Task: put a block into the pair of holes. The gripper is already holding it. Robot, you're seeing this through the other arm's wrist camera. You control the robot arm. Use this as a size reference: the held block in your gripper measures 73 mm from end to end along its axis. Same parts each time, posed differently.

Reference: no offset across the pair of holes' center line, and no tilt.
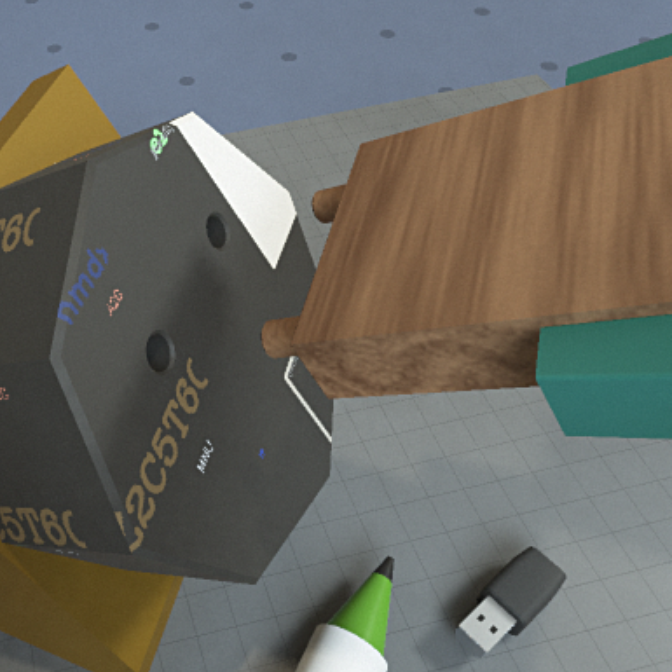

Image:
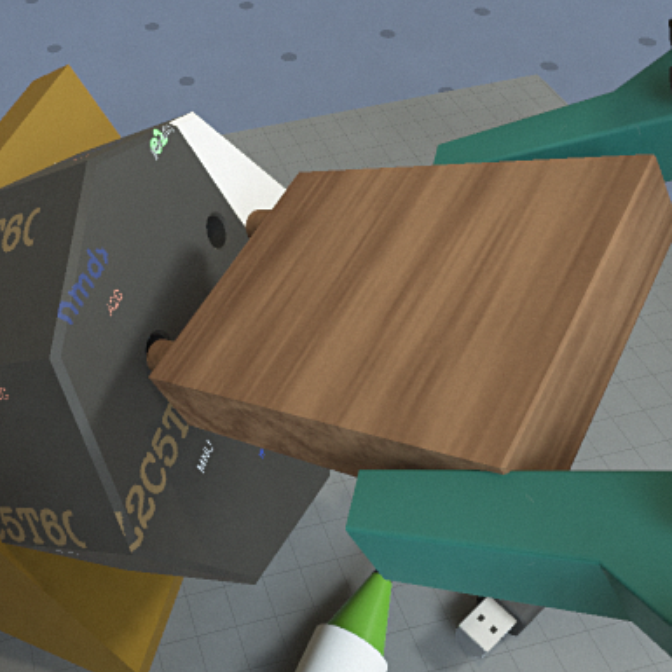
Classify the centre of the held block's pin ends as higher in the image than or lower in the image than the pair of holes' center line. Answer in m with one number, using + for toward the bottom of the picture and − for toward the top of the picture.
0.0007
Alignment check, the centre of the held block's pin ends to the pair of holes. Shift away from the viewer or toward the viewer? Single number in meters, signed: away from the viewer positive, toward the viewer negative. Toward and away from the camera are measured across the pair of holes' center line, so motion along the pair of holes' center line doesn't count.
0.0045
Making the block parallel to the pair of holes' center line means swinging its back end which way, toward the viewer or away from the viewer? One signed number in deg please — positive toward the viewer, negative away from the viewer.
-12
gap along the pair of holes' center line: 0.0076 m

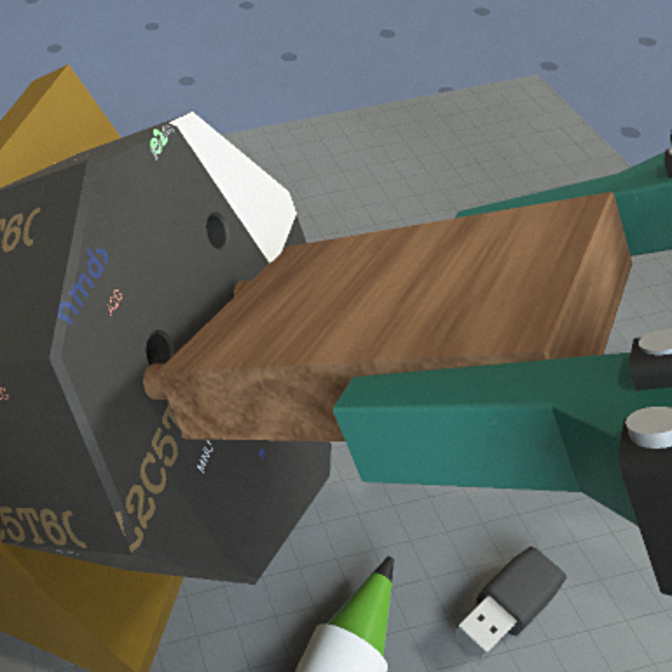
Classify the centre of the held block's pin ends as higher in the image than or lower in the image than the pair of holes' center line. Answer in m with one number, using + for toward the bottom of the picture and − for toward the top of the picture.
0.0101
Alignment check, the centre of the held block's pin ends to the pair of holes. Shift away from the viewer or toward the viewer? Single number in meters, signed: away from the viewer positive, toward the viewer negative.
0.0014
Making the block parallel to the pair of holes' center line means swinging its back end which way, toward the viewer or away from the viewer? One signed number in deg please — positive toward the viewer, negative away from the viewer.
-1
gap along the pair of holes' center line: 0.0012 m

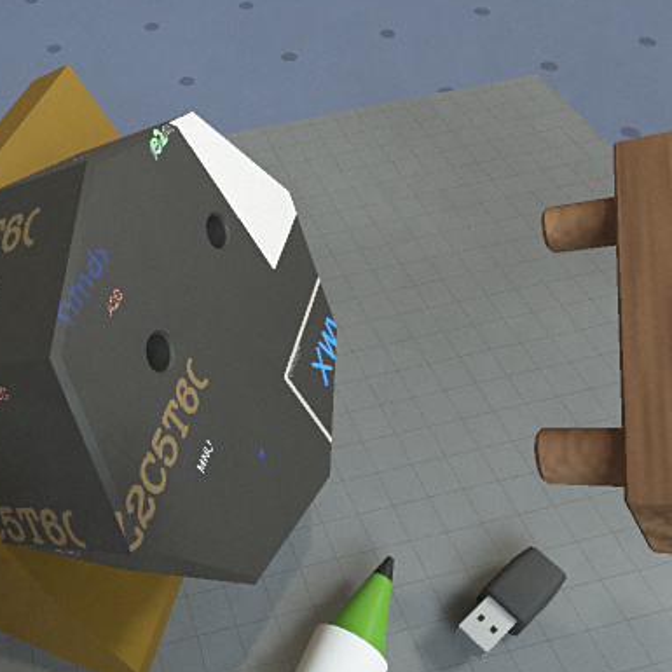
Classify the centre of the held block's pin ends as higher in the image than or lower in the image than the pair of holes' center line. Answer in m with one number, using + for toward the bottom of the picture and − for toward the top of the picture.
0.0154
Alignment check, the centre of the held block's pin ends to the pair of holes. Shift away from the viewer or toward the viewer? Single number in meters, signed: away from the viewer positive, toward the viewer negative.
0.0172
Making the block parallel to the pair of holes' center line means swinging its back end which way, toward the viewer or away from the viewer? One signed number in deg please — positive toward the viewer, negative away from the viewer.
2
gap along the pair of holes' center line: 0.0697 m
